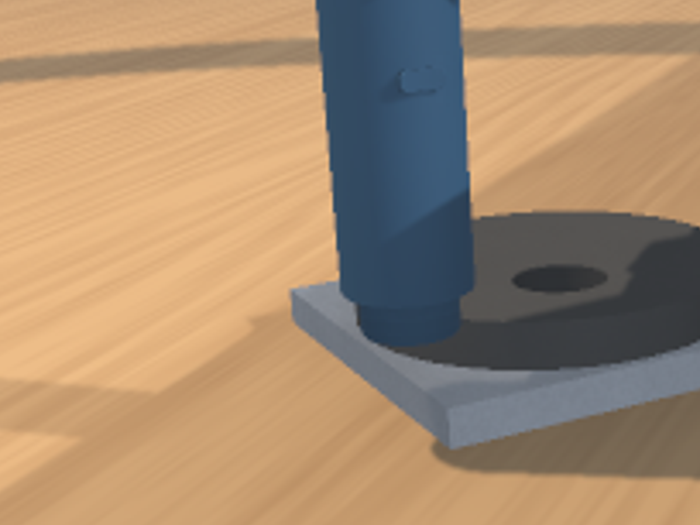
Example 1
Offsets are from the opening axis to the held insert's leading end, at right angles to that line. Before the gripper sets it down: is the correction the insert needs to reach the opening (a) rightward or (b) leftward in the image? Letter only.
a

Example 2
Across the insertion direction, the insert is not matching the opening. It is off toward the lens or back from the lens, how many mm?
Toward the lens, 27.1 mm.
